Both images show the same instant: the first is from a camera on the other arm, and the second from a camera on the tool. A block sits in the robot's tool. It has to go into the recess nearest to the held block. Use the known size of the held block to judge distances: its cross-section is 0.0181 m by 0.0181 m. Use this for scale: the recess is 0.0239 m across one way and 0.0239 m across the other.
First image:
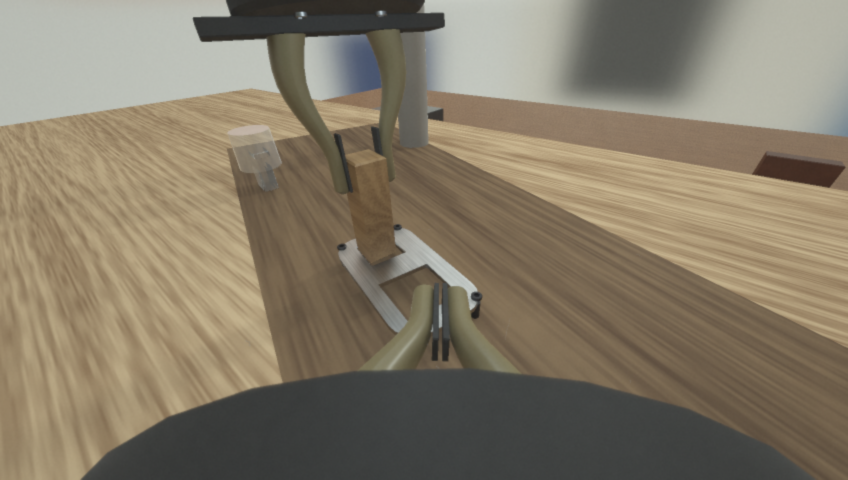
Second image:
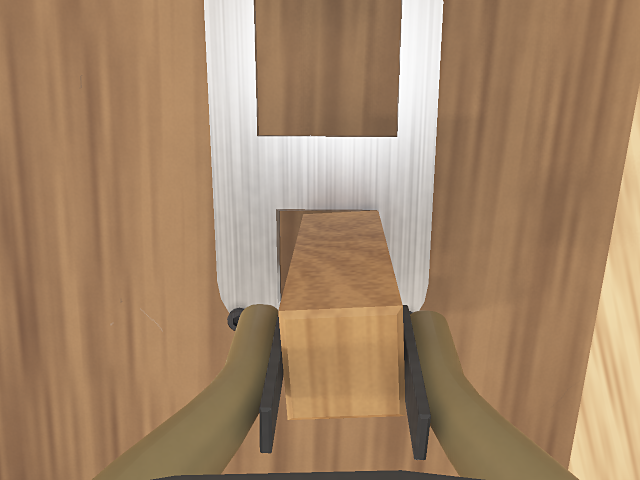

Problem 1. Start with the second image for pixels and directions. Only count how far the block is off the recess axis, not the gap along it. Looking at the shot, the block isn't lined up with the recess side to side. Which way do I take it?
Left

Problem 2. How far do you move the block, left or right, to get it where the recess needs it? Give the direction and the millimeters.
3.9 mm left

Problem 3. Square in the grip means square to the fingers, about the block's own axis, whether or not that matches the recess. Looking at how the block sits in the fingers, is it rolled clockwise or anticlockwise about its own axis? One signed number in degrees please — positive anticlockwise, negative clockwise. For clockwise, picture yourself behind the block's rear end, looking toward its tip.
5

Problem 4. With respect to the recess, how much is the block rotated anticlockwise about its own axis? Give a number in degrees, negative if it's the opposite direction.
4

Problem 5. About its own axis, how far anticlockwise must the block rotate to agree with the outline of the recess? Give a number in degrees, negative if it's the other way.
-4

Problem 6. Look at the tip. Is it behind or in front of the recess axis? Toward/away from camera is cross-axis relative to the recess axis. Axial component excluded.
in front

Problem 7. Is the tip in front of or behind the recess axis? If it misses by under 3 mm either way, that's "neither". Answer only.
in front

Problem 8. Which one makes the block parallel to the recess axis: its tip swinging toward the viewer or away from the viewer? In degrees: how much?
0°
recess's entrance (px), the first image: [380, 249]
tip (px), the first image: [377, 251]
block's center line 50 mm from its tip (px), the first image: [366, 178]
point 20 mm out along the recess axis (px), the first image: [376, 223]
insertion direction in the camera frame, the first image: [0.02, 0.81, 0.59]
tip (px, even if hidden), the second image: [342, 247]
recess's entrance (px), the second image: [326, 258]
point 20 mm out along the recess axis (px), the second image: [324, 285]
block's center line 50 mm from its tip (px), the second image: [343, 331]
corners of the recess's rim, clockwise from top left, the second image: [278, 211], [375, 212], [372, 302], [280, 301]
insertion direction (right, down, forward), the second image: [0.03, -0.27, 0.96]
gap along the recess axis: 2.0 mm
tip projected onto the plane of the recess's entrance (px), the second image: [342, 244]
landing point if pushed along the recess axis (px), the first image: [377, 254]
